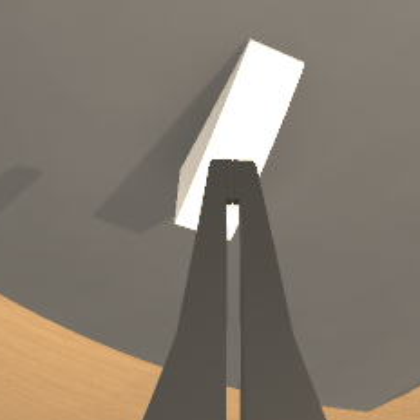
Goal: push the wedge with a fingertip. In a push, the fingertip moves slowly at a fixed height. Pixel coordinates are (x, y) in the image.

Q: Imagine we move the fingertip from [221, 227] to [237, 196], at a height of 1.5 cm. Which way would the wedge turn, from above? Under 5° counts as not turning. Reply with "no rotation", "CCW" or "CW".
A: no rotation
